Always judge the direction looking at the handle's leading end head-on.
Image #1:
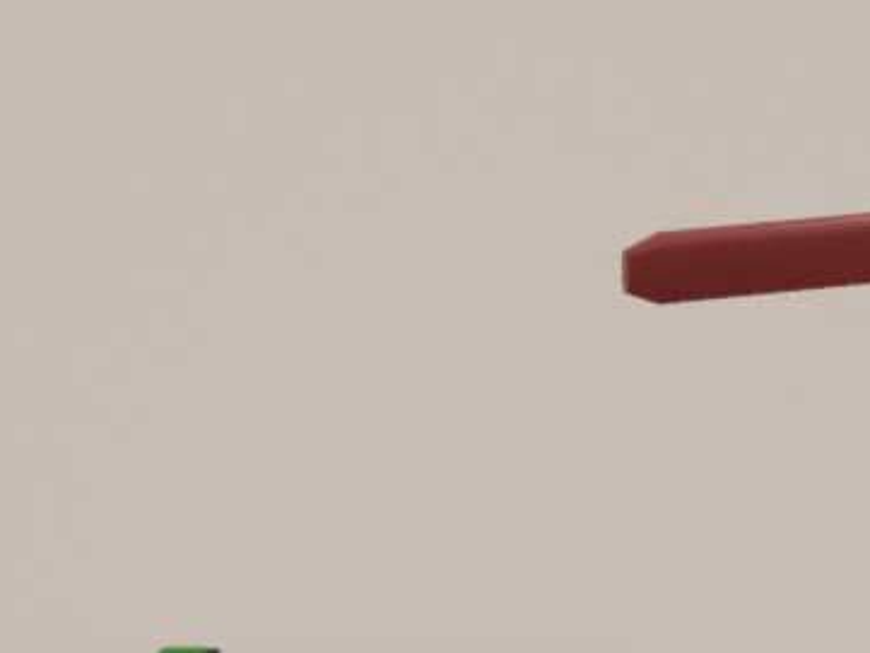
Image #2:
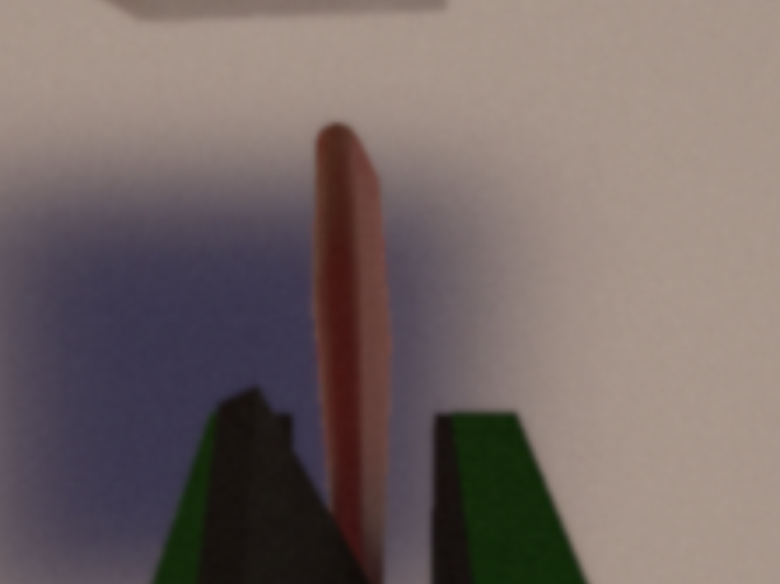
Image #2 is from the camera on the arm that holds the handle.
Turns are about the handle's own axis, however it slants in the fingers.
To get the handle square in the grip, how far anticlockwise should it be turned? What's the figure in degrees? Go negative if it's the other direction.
+27

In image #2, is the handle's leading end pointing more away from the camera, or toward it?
away
